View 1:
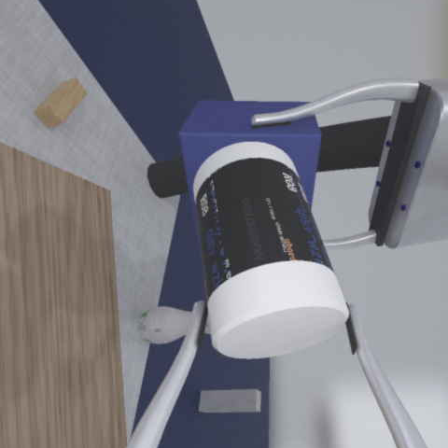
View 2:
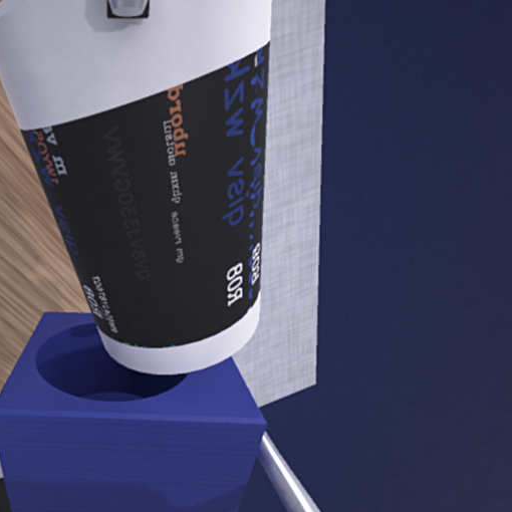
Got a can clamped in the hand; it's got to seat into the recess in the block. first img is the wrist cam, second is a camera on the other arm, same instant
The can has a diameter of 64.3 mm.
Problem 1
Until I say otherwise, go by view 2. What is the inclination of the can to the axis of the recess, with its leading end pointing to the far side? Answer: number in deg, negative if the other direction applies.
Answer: +14

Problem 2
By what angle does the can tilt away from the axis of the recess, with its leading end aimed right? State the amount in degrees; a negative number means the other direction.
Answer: +15

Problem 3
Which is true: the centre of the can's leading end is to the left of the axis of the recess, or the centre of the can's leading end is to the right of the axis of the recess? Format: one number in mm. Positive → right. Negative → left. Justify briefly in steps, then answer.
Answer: Leading end at (175, 321), recess at (113, 353)
Gap along the axis ≈ 14.1 mm
Pushed straight in, it lands at (172, 350)
Its miss has a component of 58.7 px right
Scale that way ≈ 2.28 px/mm
Offset = 58.7 / 2.28 = 25.7 mm
=> +25.7

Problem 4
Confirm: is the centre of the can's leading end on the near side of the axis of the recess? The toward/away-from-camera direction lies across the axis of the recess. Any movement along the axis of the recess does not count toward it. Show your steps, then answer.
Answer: View 2: leading end at (175, 321), recess at (113, 353)
View 1: leading end at (245, 185), recess at (254, 210)
Let g be the gap along the axis, d the offset away from view 2's camera, and s the offset to the right in view 2
s ≈ 25.8 mm
In view 2 it looks 14.2 mm out along the axis: 0.86 g + 0.5 d - 0.05 s = 14.2
In view 1 it looks -6.9 mm across the axis (right is positive): -1.0 d - 0.01 s = -6.9
Solving: g = 14.2 mm, d = 6.6 mm
=> No
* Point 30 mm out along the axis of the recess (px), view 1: (252, 235)
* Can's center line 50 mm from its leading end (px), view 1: (261, 249)
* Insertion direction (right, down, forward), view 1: [0.03, -0.69, 0.72]
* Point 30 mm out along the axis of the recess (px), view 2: (114, 287)
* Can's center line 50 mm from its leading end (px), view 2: (154, 201)
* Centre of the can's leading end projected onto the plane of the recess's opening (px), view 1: (246, 175)

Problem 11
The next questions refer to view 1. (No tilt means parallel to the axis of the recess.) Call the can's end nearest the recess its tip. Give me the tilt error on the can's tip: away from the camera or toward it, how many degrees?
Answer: Toward the camera, 14°

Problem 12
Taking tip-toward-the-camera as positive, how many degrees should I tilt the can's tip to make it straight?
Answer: -14 degrees
